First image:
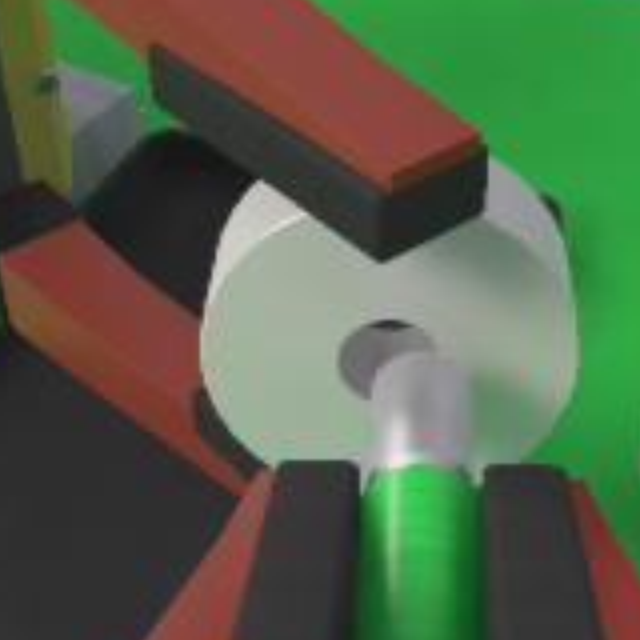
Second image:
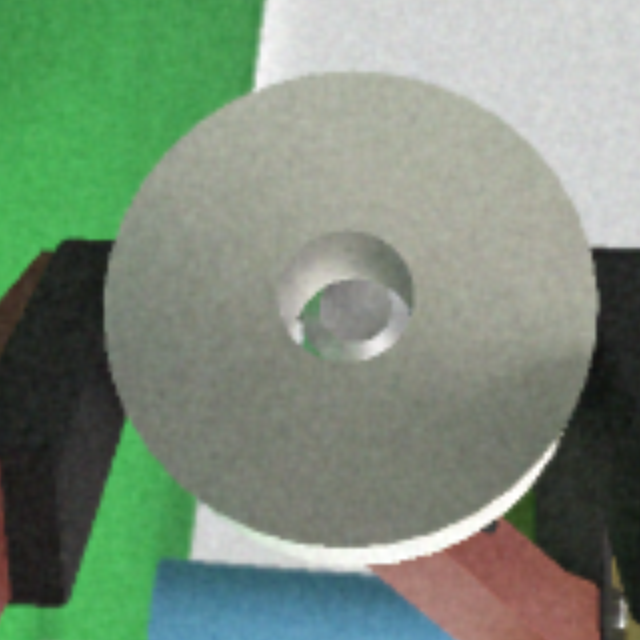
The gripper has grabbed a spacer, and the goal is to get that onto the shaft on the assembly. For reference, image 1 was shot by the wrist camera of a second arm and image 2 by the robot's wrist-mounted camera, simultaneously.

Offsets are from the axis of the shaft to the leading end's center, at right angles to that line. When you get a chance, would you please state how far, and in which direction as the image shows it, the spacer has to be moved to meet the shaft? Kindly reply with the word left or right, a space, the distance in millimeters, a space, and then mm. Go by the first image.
right 4.0 mm
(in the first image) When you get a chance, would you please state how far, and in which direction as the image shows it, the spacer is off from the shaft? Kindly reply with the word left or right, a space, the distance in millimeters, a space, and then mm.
left 4.0 mm
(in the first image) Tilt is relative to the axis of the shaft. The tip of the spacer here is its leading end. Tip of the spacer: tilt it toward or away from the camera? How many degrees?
Away, 4°
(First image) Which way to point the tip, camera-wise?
Away from the camera.
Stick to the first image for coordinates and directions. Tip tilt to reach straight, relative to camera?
4° away from the camera.
